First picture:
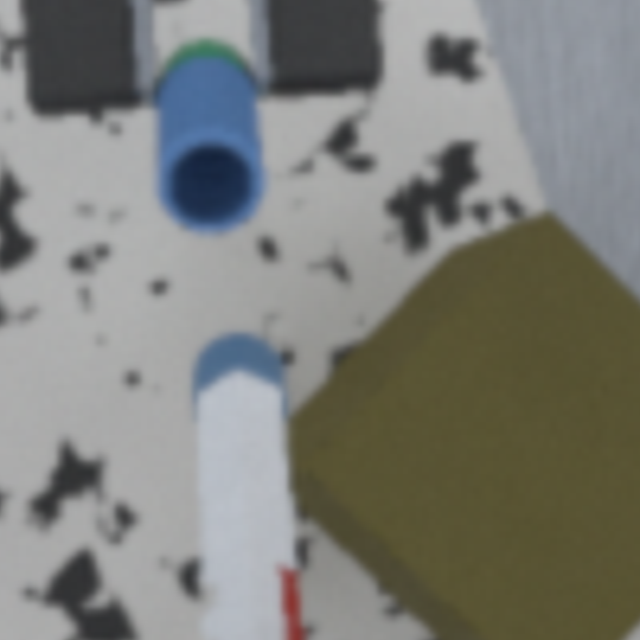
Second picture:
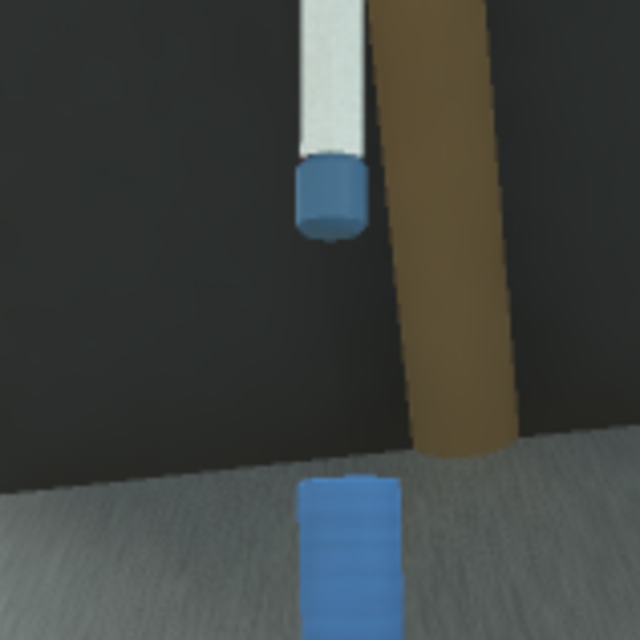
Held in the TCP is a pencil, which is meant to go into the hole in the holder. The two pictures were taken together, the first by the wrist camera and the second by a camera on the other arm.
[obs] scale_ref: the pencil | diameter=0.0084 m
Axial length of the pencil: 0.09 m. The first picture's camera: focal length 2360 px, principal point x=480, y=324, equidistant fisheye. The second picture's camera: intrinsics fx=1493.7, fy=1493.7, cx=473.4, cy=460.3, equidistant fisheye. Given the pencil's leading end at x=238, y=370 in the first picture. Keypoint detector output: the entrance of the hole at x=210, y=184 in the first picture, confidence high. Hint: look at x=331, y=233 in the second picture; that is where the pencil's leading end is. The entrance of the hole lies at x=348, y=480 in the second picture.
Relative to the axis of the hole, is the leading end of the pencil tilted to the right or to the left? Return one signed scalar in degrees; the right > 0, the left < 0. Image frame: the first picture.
0
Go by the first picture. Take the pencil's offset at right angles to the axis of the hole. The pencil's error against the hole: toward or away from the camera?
Away
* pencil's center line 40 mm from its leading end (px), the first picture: x=251, y=588
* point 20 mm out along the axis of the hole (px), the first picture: x=214, y=257
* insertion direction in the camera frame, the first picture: [-0.12, -0.40, 0.91]
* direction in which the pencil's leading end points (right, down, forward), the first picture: [-0.12, -0.40, 0.91]
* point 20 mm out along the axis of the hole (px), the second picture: x=345, y=301
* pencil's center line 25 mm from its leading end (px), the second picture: x=331, y=35
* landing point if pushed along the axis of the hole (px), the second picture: x=335, y=485
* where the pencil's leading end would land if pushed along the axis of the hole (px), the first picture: x=230, y=250
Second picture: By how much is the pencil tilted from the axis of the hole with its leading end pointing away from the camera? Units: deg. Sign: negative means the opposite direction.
0
